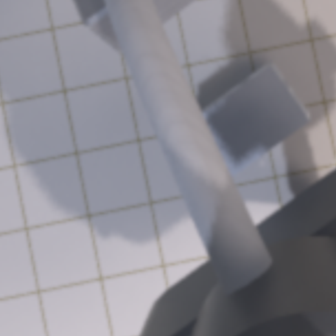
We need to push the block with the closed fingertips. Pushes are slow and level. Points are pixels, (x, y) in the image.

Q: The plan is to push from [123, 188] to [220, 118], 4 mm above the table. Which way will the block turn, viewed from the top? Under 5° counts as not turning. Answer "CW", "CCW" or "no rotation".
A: CW
